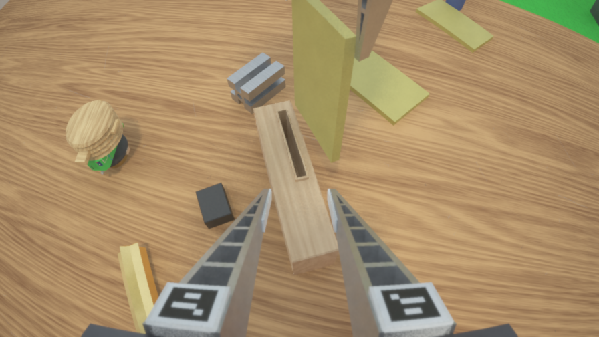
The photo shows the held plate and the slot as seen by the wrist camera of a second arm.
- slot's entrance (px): (291, 141)
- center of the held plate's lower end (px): (315, 130)
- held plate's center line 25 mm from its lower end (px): (316, 106)
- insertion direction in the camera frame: [0.01, 0.48, 0.88]
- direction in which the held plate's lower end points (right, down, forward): [0.01, 0.54, 0.84]
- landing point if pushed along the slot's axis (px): (315, 137)
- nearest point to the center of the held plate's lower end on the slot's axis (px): (290, 134)
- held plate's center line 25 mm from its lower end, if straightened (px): (316, 108)
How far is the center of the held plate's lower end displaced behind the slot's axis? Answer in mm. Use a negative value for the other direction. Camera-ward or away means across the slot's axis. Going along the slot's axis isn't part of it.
3
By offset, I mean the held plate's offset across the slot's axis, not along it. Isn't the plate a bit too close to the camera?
No
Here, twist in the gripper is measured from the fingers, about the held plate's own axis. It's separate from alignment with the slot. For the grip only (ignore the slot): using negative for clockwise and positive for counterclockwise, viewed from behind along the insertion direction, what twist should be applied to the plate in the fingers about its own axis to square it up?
9°
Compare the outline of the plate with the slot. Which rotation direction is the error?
Counterclockwise
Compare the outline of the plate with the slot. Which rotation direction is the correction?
Clockwise
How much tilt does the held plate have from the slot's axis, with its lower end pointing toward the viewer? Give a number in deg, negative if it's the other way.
4
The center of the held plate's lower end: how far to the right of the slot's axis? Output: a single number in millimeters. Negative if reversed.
17
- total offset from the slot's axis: 18 mm
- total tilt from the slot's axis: 4°
